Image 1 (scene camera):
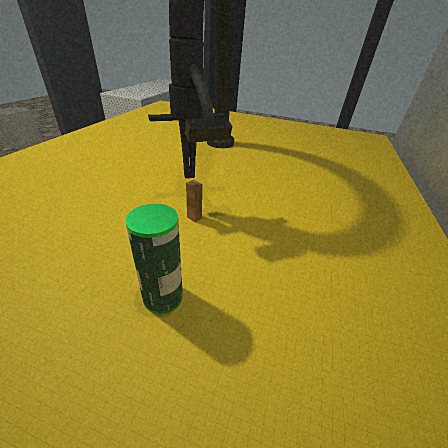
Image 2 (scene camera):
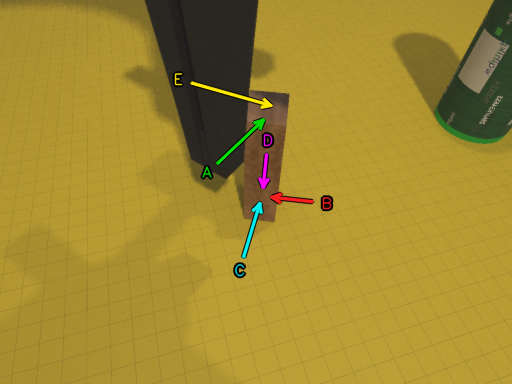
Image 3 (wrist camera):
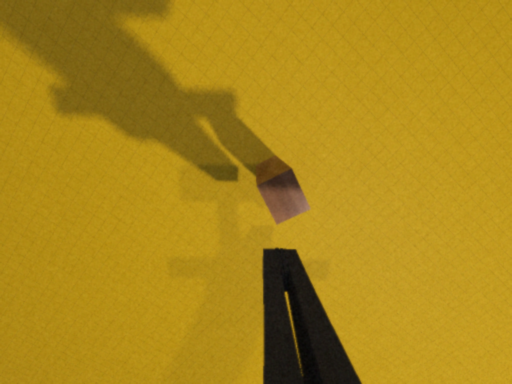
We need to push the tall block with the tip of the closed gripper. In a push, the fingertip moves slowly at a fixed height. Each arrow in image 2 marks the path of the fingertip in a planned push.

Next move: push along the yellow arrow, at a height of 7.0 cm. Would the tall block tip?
Yes
